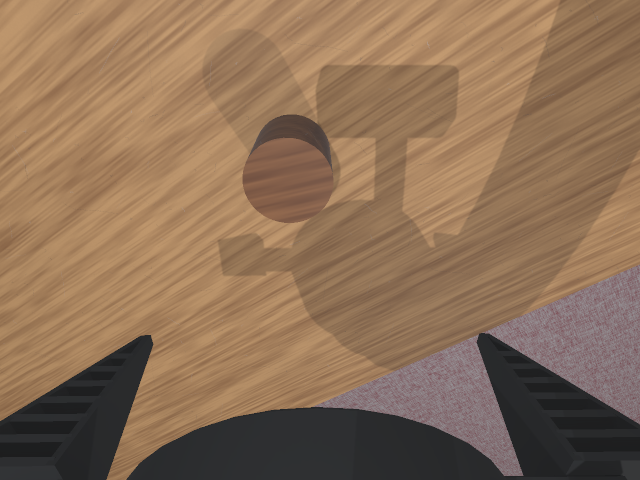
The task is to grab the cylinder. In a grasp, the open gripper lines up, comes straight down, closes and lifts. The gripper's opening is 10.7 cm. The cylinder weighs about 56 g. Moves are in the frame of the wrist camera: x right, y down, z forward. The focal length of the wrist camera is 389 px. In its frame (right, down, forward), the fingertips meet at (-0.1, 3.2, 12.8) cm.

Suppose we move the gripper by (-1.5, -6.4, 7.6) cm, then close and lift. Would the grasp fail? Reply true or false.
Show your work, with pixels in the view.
Open fingertips: (186, 180) and (391, 180)
Their height above the table: 5.4 cm
Way in: clear.
Between the pads: nothing. They close 0.2 cm short of it.
Answer: true

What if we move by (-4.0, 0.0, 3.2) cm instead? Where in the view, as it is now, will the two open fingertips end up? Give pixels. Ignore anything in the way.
(88, 319) and (349, 318)

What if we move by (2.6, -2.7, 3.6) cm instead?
(251, 253) and (504, 252)

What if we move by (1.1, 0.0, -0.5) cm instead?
(178, 344) and (518, 342)

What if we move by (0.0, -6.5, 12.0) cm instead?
(233, 188) and (401, 188)

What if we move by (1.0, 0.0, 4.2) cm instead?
(216, 315) and (461, 313)

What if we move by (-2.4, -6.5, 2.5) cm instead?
(119, 157) and (392, 156)

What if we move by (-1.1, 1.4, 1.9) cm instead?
(143, 364) and (427, 362)
